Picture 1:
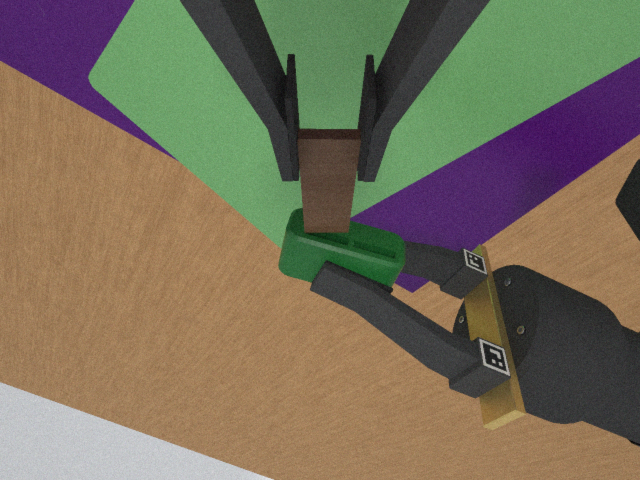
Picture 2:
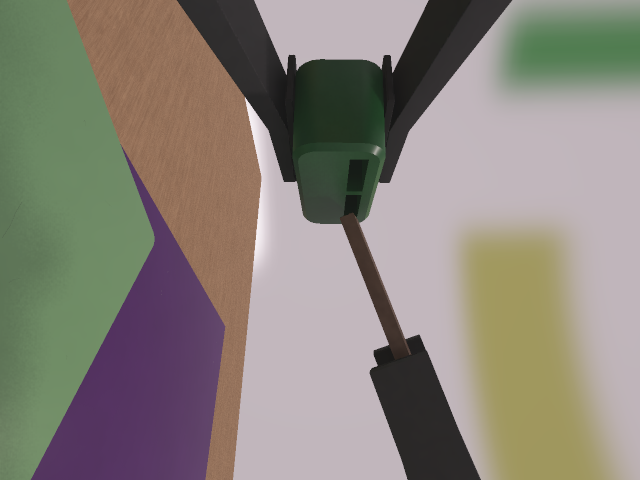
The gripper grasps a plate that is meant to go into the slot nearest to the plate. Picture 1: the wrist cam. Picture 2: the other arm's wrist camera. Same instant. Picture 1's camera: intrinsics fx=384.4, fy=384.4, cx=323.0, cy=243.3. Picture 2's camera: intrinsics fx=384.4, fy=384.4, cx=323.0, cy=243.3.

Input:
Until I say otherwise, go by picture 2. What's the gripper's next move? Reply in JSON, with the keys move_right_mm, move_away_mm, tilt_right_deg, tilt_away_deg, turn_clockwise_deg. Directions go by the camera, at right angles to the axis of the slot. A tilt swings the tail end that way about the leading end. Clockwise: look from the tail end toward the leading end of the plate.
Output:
{"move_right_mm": 1.0, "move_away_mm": -1.5, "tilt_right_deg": -21, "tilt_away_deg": -11, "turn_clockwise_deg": 11}
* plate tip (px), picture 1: (326, 228)
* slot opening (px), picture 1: (327, 236)
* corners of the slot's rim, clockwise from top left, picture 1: (307, 226), (348, 238), (347, 245), (305, 233)
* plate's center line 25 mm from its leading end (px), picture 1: (327, 200)
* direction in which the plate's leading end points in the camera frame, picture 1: [-0.01, 0.44, 0.90]
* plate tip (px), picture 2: (349, 218)
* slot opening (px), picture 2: (351, 206)
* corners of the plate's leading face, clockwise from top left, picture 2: (339, 217), (352, 212), (357, 219), (346, 224)
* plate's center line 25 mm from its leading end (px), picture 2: (374, 282)
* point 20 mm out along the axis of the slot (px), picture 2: (352, 260)
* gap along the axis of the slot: 0.0040 m
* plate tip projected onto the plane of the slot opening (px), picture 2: (349, 208)
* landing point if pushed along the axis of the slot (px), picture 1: (324, 234)

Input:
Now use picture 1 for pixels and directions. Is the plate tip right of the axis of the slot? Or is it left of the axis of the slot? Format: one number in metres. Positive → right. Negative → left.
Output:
-0.0016

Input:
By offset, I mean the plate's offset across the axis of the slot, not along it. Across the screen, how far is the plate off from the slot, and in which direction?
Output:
1.6 mm to the left
